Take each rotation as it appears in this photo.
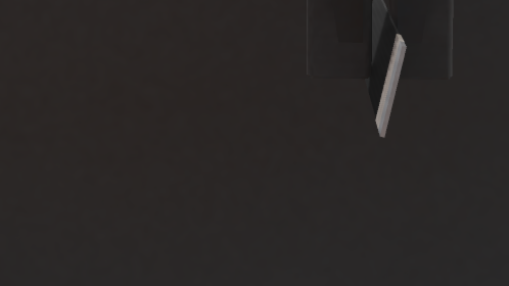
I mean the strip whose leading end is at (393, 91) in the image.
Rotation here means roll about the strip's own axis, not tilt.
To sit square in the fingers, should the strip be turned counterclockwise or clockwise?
counterclockwise
